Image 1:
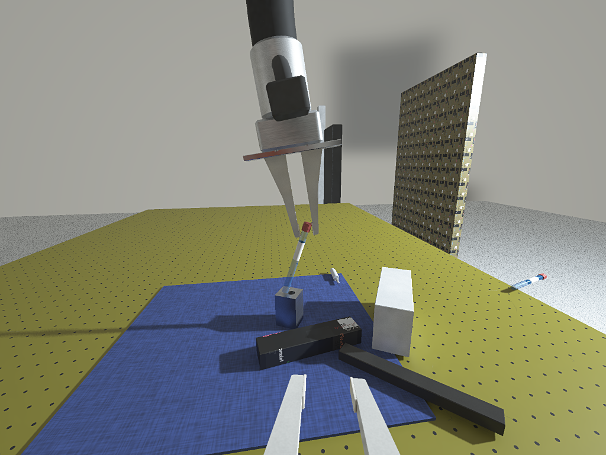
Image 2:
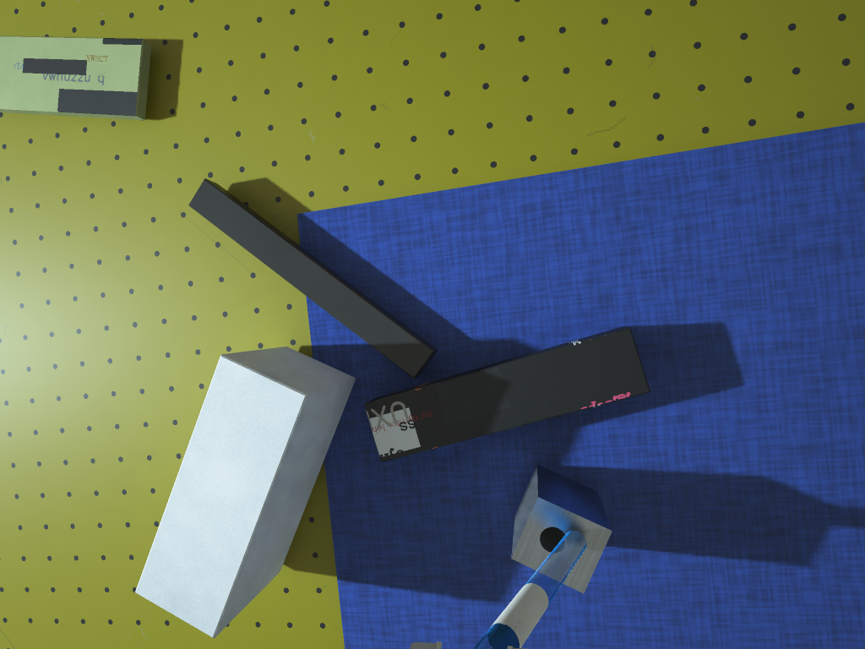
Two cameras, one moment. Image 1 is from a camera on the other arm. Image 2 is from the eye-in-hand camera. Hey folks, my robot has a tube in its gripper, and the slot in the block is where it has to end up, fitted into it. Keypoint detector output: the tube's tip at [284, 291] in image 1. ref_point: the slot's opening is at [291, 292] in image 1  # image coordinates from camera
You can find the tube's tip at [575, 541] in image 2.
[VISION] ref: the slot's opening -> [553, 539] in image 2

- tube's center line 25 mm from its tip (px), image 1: [290, 274]
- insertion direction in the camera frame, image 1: [0.01, 0.97, 0.24]
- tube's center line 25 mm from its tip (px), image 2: [556, 567]
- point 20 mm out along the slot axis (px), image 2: [555, 564]
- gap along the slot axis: 2.7 mm
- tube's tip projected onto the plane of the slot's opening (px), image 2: [575, 538]
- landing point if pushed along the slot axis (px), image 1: [285, 293]

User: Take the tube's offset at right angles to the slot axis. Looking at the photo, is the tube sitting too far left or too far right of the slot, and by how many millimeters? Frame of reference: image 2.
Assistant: Too far right, 8.2 mm

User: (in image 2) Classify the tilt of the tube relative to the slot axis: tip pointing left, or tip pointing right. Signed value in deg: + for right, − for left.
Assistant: 18

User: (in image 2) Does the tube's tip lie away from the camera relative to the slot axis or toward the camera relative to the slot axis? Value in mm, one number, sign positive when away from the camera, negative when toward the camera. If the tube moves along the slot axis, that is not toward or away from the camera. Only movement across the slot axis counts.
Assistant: -0.3

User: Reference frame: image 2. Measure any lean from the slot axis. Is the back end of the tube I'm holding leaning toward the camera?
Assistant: Yes.

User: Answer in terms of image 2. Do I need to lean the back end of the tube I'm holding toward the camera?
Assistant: No.

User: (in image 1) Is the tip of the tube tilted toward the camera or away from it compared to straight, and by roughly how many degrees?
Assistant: Away from the camera, 3°
